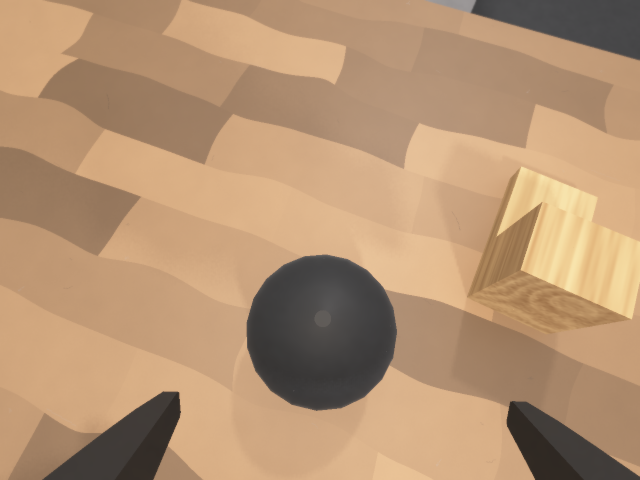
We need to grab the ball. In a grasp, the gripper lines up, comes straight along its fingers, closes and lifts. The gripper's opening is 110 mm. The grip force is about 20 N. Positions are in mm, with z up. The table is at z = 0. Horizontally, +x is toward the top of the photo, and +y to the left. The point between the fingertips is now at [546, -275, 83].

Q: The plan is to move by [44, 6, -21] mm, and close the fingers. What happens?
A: It slips out of the fingers as they lift.

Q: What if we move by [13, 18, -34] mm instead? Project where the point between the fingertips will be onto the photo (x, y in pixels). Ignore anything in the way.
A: [297, 366]

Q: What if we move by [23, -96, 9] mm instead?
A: [628, 333]

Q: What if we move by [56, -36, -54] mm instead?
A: [404, 280]

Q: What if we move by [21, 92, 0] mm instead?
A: [80, 340]

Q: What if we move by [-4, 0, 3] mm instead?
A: [344, 421]

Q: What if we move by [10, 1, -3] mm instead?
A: [340, 375]

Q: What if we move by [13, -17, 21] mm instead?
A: [407, 365]
